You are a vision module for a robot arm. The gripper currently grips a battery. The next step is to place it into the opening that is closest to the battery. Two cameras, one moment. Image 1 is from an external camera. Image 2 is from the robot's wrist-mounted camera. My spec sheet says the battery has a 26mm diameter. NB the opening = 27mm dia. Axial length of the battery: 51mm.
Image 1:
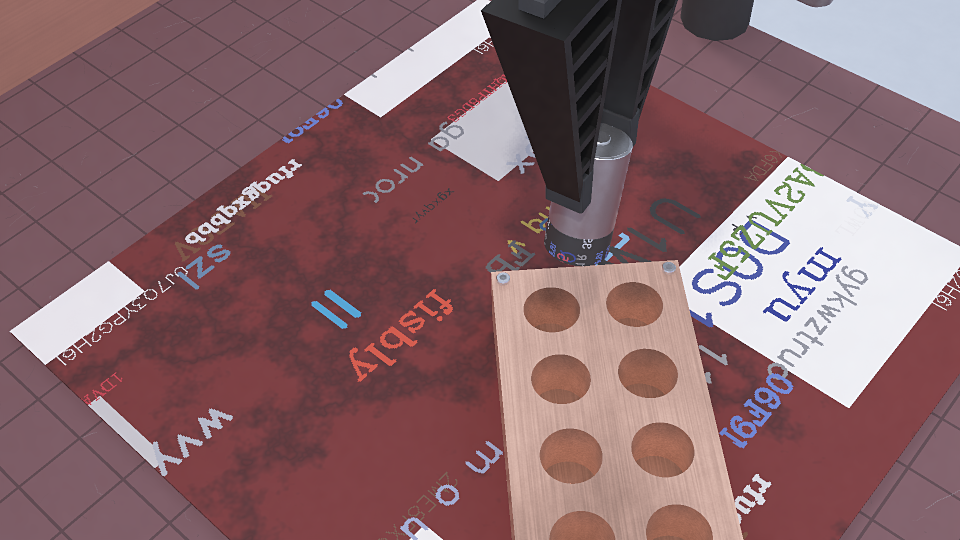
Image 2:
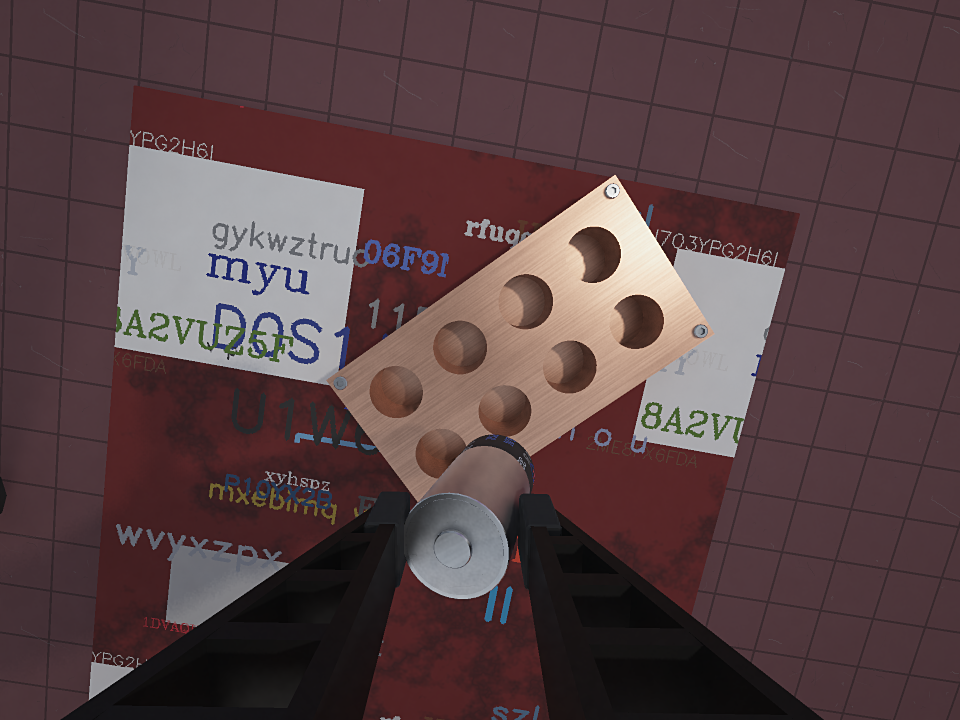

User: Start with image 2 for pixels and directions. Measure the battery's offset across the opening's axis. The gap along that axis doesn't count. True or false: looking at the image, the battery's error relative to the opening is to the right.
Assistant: False

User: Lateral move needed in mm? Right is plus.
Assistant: 8.0 mm

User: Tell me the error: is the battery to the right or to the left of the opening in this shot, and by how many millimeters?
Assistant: To the left, 8.0 millimeters

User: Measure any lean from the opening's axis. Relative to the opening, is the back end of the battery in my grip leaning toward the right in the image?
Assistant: No
